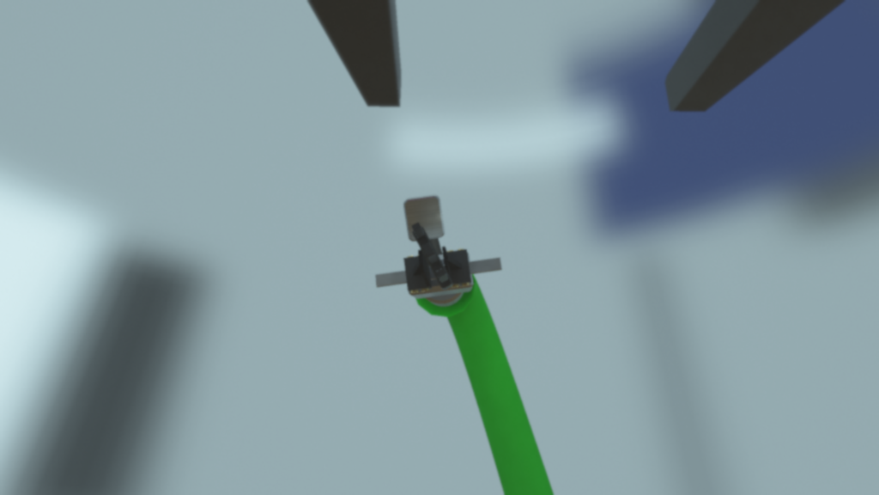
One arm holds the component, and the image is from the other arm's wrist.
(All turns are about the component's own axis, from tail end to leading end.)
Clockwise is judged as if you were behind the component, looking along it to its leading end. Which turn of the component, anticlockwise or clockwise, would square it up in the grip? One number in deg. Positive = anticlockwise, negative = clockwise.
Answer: 20

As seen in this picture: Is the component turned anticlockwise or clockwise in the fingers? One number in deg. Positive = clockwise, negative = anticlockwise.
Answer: -20

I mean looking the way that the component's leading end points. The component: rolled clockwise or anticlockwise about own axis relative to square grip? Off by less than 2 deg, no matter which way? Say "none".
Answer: Clockwise

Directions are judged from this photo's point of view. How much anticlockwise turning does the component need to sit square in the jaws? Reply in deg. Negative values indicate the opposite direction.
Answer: -20

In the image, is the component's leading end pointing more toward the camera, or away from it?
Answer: Toward
